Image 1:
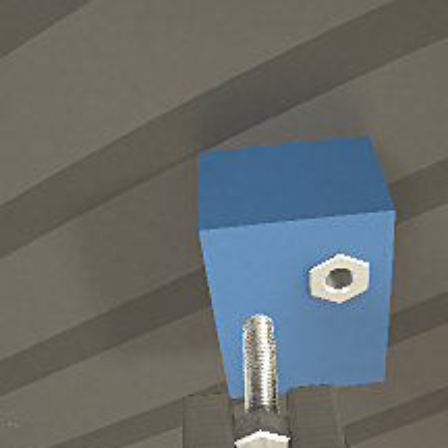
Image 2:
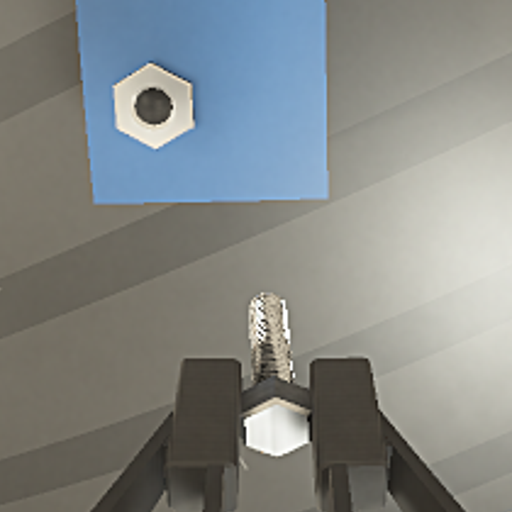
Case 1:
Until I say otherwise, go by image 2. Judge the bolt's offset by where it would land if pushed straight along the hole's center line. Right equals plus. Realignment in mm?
-26.0 mm

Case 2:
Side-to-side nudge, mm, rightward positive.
-26.0 mm

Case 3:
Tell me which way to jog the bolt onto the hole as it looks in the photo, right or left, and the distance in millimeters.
Left, 26.0 millimeters

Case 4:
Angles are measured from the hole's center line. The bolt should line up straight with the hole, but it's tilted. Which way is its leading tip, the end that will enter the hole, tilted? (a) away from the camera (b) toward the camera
b

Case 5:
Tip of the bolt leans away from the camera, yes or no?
No

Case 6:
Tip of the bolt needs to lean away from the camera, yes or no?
Yes

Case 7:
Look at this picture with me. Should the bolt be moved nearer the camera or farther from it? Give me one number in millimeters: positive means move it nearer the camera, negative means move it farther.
+19.1 mm

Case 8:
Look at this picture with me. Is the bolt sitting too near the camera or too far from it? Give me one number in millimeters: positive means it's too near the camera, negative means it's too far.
-19.1 mm

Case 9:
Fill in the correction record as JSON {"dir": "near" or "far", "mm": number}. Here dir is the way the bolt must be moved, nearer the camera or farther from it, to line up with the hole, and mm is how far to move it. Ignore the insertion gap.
{"dir": "near", "mm": 19.1}

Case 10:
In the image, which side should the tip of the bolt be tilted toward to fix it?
Right

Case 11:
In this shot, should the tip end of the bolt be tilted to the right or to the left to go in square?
It should be tilted to the right.
